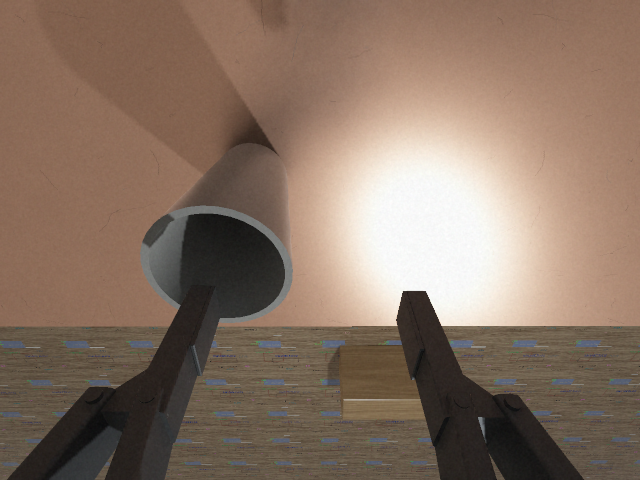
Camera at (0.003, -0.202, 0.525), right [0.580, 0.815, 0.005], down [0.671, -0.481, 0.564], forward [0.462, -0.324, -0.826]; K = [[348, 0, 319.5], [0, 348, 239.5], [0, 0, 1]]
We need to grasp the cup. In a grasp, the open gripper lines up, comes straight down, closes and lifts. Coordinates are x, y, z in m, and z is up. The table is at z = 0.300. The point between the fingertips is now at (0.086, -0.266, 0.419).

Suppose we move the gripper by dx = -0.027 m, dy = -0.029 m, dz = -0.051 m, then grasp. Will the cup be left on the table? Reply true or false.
false

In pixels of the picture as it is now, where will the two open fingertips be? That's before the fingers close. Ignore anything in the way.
(164, 226) and (308, 230)

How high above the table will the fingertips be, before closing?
0.067 m

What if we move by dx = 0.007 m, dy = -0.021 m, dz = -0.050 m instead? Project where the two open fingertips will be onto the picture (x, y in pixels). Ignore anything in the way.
(221, 261) and (355, 264)

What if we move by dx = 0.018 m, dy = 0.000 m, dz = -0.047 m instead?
(261, 260) and (398, 264)
